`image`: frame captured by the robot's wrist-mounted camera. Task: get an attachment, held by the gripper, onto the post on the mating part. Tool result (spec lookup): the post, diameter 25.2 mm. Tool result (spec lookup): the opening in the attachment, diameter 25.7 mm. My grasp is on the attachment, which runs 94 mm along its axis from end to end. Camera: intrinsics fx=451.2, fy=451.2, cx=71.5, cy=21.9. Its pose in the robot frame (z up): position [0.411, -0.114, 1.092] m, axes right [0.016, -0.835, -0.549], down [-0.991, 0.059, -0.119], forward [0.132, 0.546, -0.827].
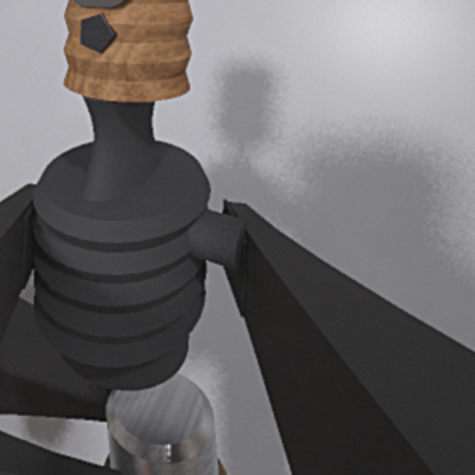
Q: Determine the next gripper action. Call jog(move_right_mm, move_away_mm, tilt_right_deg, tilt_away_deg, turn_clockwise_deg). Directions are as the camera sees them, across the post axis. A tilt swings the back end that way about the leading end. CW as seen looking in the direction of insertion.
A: jog(7.7, 0.2, -6, 6, 0)

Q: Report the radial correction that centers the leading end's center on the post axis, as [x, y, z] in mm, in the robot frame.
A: [0.7, -6.6, -3.8]

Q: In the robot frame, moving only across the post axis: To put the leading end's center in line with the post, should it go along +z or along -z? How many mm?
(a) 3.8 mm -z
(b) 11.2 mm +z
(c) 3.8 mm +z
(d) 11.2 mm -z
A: a

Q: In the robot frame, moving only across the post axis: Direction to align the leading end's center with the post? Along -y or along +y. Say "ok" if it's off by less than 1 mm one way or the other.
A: -y

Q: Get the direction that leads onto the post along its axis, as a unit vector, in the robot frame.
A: [-0.98, 0.00, -0.18]
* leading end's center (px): [120, 330]
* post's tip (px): [158, 402]
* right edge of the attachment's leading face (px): [187, 334]
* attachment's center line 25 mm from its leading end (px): [122, 232]
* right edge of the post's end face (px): [203, 402]
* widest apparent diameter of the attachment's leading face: 137 px
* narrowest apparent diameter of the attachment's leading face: 106 px
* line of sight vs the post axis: 49°
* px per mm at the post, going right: 4.2
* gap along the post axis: 17.9 mm
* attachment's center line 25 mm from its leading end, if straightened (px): [111, 226]
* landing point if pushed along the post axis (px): [126, 403]
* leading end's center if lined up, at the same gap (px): [152, 328]
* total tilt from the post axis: 8°
